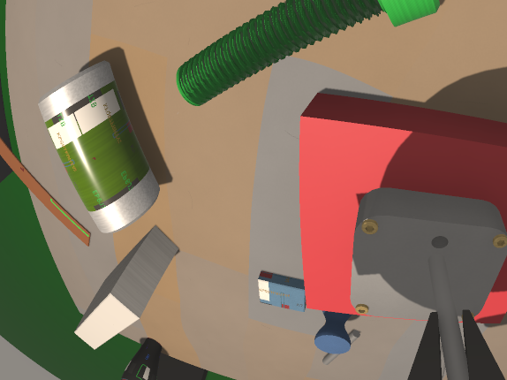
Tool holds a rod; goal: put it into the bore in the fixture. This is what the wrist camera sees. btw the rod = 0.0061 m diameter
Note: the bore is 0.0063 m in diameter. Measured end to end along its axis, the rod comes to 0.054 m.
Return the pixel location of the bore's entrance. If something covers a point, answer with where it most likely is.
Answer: [439, 242]
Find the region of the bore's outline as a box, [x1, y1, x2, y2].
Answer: [431, 236, 448, 248]
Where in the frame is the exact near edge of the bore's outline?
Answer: [439, 236]
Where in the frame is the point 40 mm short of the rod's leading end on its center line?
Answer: [454, 357]
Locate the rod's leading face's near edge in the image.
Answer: [435, 254]
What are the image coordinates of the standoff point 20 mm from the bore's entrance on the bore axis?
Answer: [444, 282]
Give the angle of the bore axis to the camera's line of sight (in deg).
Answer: 42°
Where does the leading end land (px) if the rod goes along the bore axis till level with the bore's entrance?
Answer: [434, 241]
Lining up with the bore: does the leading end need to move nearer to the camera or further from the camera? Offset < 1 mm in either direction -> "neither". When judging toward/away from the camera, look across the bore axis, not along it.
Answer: neither
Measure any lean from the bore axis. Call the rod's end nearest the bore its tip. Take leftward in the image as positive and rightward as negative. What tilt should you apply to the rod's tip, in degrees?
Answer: -3°
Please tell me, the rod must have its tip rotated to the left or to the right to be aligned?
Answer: To the right.
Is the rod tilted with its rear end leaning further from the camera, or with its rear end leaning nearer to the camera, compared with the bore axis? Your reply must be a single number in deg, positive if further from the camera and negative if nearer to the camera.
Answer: -2
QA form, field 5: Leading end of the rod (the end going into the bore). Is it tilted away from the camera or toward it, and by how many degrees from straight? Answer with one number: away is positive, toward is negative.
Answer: 2°
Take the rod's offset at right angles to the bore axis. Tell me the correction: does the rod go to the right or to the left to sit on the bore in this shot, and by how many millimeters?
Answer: To the right, 2 millimeters
